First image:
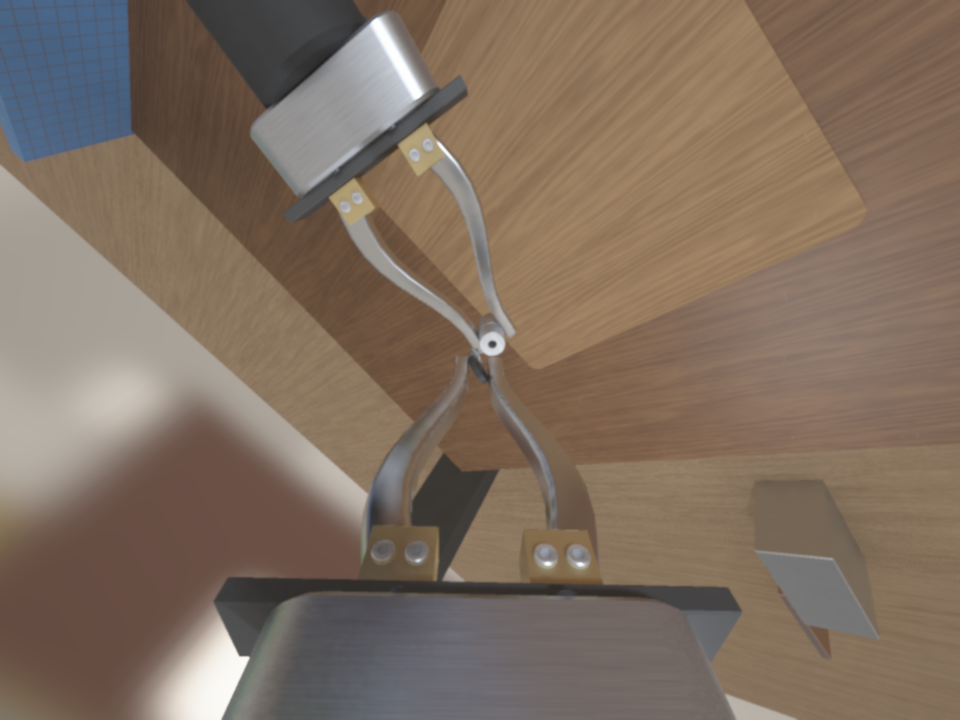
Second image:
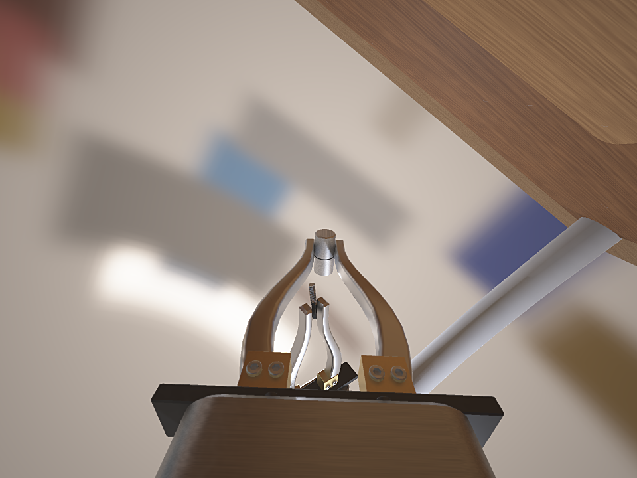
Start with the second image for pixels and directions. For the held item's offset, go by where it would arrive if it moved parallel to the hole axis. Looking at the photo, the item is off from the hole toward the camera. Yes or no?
Yes
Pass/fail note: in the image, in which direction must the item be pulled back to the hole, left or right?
Right
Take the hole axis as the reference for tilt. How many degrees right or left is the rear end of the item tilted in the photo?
6° right.
